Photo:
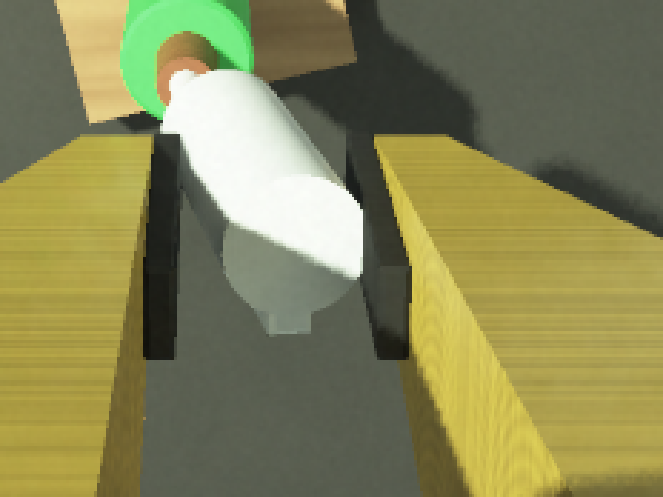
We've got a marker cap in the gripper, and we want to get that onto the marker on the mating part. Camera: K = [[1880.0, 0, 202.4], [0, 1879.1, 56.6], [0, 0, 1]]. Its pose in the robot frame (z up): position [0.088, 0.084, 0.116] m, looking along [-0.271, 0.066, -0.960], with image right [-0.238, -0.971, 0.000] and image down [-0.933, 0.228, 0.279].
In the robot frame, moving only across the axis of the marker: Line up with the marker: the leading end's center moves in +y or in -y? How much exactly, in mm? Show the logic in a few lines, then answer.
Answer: Move right ≈ -3.7 mm, along [-0.24, -0.97, 0.00]
Move away from the camera ≈ 0.0 mm, along [-0.97, 0.24, 0.00]
y: -3.7 × -0.97 + 0.0 × 0.24 = 3.6 mm
=> 3.6 mm +y

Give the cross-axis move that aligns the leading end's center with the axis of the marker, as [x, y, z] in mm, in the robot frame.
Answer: [0.8, 3.6, 0.0]

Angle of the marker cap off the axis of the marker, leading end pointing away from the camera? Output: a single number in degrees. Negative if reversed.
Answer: 0

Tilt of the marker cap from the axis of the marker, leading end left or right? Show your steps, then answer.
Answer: Leading end at [223, 129]
30 mm back along its center line: [294, 243]
If it were straight, that would be at [227, 245]
The difference has a component of 67.1 px right
At about 12.25 px/mm, that's 67.1 / 12.25 = 5.5 mm
Its rear end leans asin(5.5 / 30) = 11° that way, so its leading end points left
=> left

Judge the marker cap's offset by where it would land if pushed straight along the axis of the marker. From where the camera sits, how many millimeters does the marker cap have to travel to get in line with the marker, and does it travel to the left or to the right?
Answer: 3.7 mm, to the left

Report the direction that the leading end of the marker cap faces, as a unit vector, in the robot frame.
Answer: [0.04, 0.18, -0.98]
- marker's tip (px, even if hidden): [185, 103]
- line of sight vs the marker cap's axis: 21 degrees
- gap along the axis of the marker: 8.4 mm
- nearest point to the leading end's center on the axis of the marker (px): [185, 129]
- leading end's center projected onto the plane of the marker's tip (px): [222, 103]
